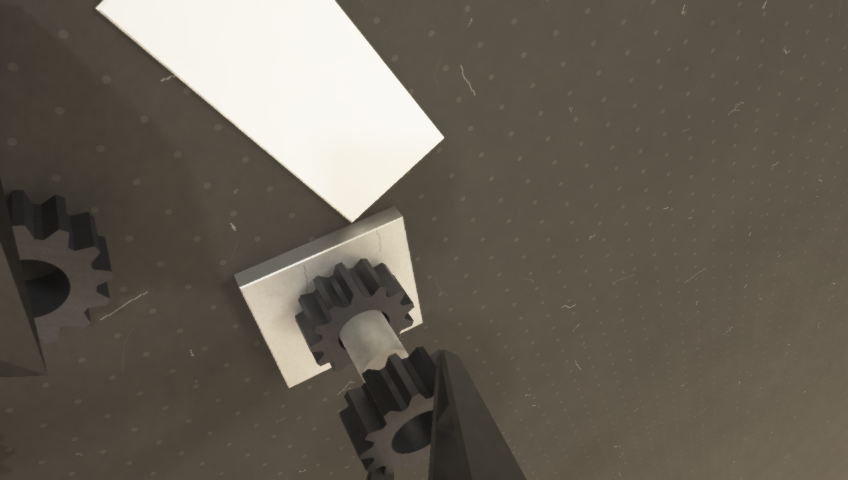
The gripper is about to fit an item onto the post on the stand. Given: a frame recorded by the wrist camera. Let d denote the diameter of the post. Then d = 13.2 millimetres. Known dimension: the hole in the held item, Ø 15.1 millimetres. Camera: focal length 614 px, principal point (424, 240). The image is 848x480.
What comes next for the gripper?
It's lined up and straight, so slide it straight on.
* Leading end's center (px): (398, 392)
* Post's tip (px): (386, 368)
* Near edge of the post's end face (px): (378, 355)
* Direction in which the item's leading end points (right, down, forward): [-0.45, -0.58, 0.68]
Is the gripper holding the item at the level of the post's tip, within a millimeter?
No
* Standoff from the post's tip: 7.8 mm
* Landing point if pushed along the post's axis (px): (384, 369)
